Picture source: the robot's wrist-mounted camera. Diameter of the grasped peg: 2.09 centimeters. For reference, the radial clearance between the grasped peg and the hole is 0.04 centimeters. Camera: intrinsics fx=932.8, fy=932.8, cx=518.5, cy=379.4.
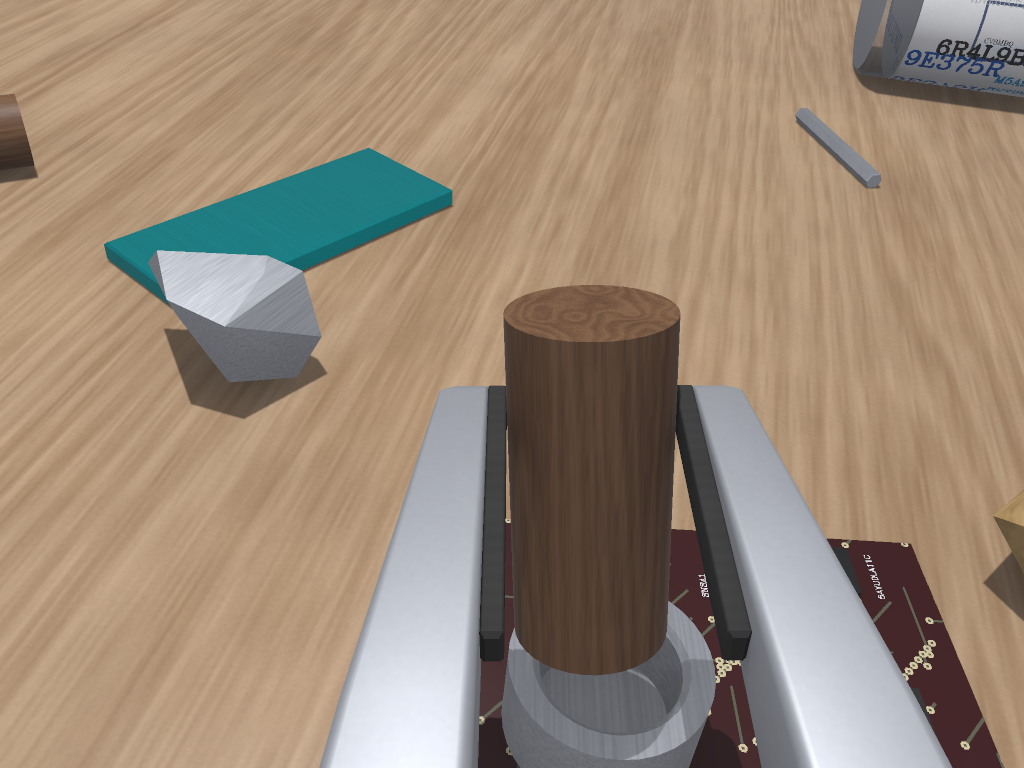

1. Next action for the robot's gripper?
Swing the grasped peg's rear end 10° to the right and 14° nearer to the camera, pivoting on its tip. Move the grasped peg 4.2 mm to the right and 4.1 mm further from the camera. Then slide it straight in.
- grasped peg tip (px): (590, 623)
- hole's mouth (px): (611, 661)
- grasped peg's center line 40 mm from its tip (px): (591, 353)
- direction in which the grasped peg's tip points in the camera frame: [0.03, 0.92, 0.39]
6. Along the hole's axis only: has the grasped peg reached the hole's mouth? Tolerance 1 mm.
no
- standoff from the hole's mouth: 12.9 mm
